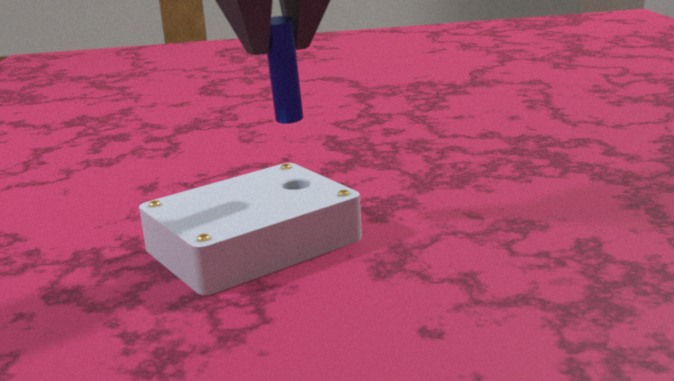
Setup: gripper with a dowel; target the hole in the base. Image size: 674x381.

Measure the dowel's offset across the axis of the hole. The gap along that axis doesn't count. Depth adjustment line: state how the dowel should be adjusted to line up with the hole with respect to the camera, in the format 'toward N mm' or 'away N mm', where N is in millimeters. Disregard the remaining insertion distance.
away 3 mm

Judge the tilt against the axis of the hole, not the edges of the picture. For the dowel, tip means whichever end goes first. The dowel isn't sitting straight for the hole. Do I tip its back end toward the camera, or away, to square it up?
Away

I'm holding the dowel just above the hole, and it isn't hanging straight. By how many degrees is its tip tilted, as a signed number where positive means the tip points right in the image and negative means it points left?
2.0°
